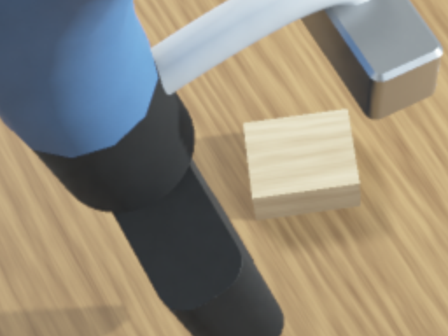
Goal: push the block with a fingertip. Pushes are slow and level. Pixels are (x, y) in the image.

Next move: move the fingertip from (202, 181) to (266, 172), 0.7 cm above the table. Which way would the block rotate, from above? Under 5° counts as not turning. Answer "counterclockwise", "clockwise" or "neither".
neither
